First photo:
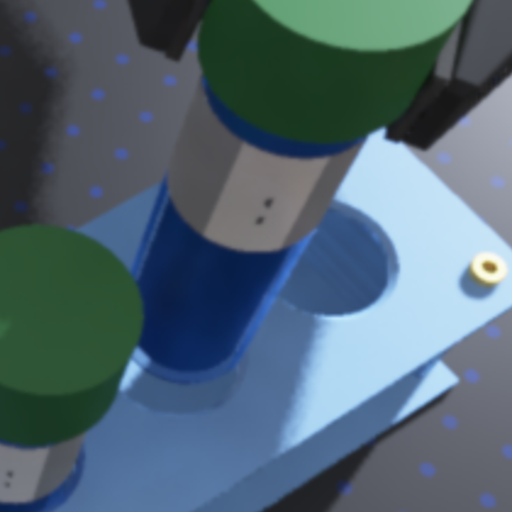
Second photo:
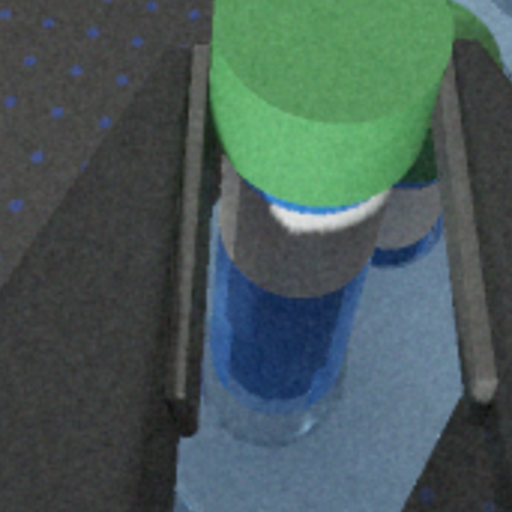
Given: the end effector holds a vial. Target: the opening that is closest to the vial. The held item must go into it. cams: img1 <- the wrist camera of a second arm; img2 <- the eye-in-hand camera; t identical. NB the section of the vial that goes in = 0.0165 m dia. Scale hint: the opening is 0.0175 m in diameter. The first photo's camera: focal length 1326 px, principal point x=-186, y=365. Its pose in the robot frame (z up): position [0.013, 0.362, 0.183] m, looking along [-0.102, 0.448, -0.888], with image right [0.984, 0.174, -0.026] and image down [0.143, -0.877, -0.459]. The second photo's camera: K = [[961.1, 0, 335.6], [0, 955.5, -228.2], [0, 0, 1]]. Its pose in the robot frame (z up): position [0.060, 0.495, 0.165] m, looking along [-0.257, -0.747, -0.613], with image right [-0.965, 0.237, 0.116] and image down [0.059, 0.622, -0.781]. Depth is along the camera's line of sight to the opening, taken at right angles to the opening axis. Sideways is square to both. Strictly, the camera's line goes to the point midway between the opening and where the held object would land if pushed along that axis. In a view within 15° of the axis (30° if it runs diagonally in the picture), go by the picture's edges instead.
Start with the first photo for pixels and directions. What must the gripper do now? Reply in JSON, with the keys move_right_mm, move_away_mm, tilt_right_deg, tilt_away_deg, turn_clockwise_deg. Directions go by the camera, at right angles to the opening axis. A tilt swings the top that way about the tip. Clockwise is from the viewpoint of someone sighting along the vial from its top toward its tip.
{"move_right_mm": 0.2, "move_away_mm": -0.1, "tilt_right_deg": 0, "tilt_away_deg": 0, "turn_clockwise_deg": 0}
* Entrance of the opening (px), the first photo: x=171, y=350
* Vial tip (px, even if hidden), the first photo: x=179, y=328
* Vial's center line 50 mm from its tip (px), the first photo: x=300, y=69
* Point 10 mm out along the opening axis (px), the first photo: x=189, y=312
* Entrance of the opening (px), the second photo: x=272, y=359
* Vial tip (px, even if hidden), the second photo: x=277, y=342
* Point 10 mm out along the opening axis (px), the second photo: x=278, y=325
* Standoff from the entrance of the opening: 5 mm
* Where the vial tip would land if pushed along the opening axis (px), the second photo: x=273, y=360
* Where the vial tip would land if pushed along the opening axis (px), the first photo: x=170, y=349

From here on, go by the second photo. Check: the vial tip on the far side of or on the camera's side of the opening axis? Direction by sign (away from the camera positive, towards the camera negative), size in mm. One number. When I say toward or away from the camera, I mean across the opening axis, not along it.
0
